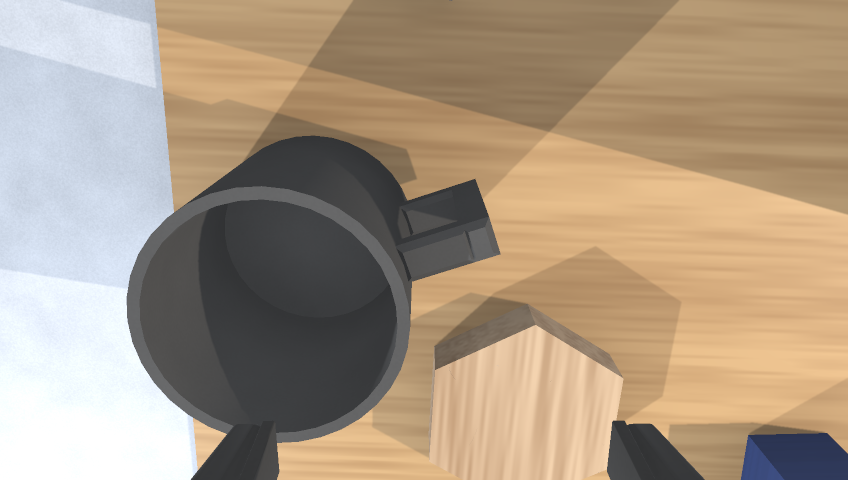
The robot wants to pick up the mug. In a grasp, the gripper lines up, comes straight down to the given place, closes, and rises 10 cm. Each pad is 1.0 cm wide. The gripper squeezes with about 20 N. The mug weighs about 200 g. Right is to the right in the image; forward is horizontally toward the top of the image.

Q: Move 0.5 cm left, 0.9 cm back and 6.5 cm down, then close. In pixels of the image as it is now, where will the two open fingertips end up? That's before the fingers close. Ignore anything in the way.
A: (316, 322) and (519, 322)

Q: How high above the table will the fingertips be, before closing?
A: 8.7 cm

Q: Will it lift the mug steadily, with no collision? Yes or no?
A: No
